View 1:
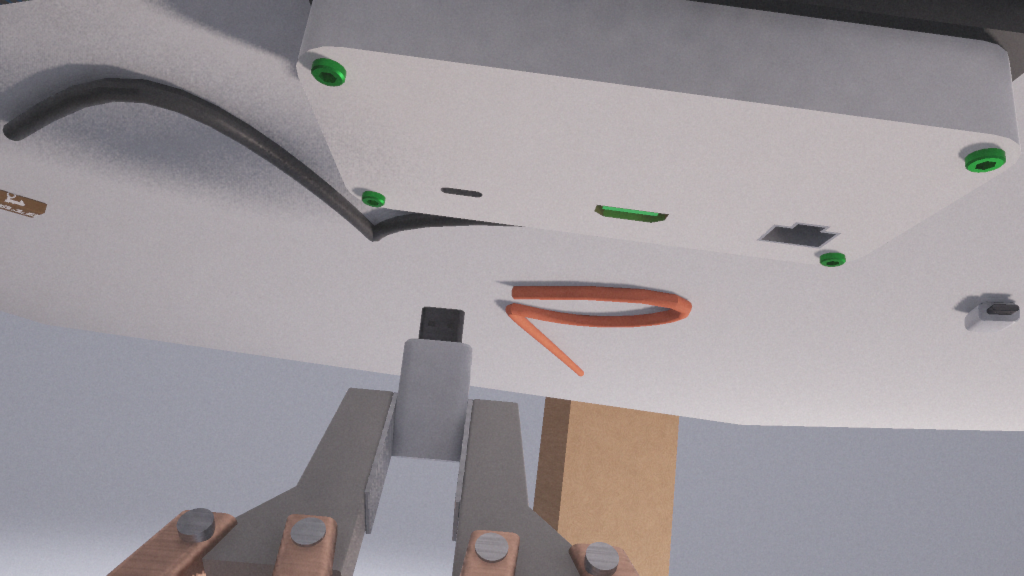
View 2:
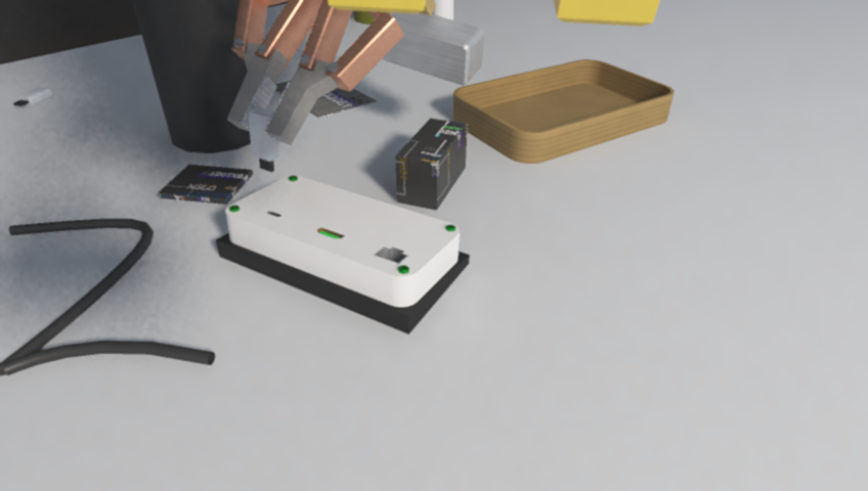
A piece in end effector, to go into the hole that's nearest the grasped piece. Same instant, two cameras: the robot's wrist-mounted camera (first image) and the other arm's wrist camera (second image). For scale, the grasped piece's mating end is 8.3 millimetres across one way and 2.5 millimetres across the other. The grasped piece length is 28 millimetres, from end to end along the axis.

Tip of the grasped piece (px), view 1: [443, 309]
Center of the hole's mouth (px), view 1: [461, 192]
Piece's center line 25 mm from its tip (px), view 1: [428, 441]
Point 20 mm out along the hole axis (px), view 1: [446, 285]
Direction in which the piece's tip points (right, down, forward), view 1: [0.08, -0.95, 0.29]
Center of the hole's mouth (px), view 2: [274, 214]
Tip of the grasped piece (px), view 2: [267, 169]
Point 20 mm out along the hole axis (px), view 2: [270, 177]
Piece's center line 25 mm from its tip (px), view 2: [262, 118]
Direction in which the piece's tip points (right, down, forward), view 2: [-0.08, 0.85, 0.53]
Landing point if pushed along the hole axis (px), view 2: [272, 215]
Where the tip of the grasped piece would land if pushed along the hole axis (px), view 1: [461, 195]
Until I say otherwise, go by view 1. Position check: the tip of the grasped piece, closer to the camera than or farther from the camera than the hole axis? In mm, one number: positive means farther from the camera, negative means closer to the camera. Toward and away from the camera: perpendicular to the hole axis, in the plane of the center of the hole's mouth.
1.3
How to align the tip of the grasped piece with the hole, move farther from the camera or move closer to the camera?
Closer
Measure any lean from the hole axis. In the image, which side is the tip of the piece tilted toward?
Left
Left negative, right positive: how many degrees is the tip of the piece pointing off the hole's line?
-2°
